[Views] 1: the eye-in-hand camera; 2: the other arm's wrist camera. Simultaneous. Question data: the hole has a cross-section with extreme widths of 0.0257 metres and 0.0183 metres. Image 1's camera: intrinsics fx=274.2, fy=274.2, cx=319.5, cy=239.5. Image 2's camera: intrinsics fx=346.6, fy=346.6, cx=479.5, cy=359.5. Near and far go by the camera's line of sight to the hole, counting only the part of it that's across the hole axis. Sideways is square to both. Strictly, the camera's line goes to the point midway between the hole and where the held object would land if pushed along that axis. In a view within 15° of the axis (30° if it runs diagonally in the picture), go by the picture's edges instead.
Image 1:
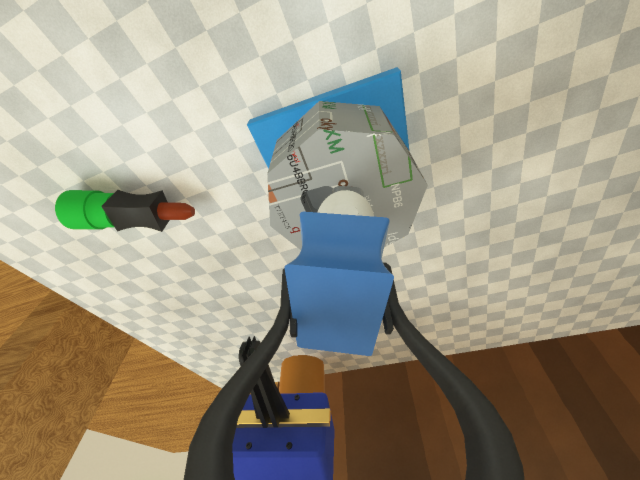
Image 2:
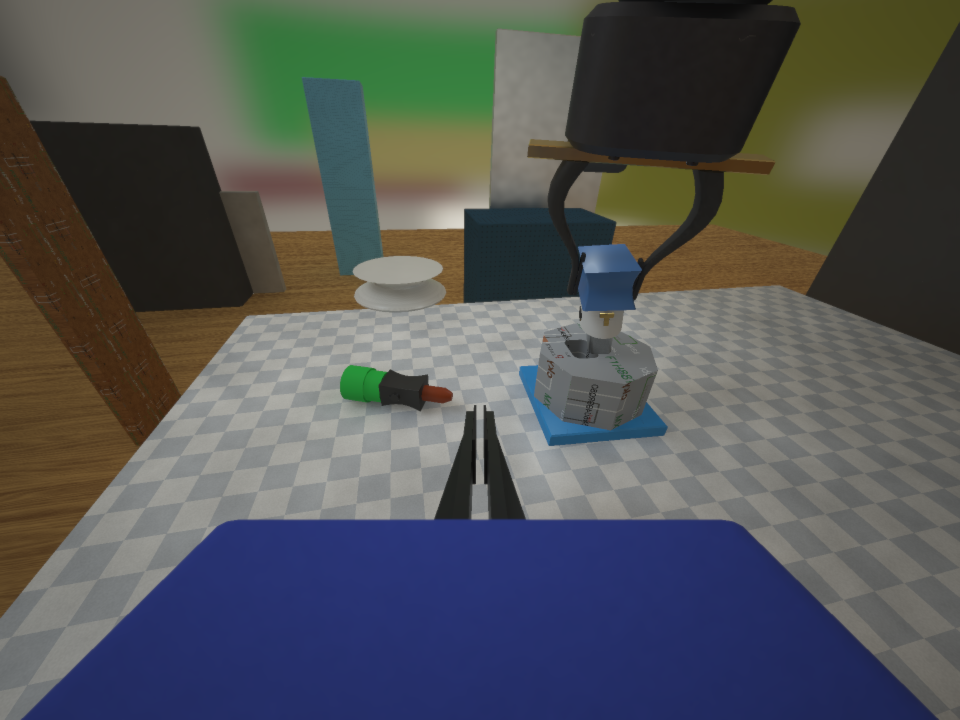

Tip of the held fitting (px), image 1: (346, 204)
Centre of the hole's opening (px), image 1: (323, 209)
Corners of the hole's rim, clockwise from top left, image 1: (297, 193), (333, 183), (346, 223), (314, 231)
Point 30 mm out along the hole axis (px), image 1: (323, 249)
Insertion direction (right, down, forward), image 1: [0.00, -0.68, 0.74]
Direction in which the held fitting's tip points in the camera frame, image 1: [0.13, -0.70, 0.71]
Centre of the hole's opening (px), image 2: (581, 348)
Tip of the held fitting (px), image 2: (598, 346)
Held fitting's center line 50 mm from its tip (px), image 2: (604, 279)
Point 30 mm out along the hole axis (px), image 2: (589, 310)
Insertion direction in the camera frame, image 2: [-0.03, 0.84, 0.54]
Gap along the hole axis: 1.5 mm
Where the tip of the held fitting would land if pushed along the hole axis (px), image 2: (597, 347)
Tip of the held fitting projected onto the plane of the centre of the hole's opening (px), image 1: (346, 202)
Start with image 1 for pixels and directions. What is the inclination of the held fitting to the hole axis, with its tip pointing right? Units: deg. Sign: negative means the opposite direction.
7.5
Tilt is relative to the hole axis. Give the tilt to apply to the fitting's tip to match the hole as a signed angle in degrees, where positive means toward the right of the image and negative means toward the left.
-7.5°
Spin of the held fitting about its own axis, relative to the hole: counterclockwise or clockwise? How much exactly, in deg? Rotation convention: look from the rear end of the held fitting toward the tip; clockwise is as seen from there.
Clockwise, 17.3°
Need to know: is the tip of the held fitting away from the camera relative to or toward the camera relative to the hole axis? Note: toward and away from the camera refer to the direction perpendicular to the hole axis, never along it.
Toward
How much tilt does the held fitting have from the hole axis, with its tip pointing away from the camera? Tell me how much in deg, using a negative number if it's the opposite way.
-1.2
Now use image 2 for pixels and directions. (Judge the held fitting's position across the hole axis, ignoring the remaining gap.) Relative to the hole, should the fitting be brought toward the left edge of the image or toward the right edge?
It should be brought toward the left edge.
